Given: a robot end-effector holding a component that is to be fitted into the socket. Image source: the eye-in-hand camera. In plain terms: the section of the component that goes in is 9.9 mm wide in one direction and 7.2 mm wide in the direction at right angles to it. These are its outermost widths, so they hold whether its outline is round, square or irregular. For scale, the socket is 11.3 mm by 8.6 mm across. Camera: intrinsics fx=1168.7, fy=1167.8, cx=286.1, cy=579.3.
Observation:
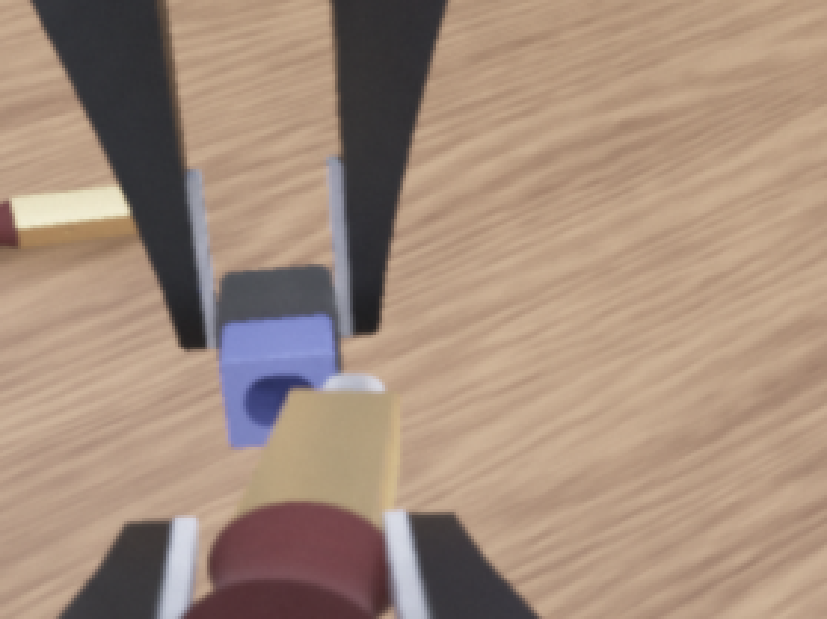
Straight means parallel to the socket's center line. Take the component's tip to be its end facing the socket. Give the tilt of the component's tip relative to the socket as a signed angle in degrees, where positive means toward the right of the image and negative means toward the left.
+8°
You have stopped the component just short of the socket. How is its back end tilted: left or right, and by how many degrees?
Left, 8°
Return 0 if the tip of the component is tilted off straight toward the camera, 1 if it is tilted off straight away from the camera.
1
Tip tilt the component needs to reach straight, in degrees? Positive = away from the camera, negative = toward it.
-6°
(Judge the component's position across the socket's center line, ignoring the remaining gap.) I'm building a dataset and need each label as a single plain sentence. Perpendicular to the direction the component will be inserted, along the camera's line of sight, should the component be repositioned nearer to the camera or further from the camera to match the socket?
It should be repositioned further from the camera.
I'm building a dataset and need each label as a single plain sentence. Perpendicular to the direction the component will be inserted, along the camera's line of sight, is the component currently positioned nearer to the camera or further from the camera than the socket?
It is positioned nearer to the camera.
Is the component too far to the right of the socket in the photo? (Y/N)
Y
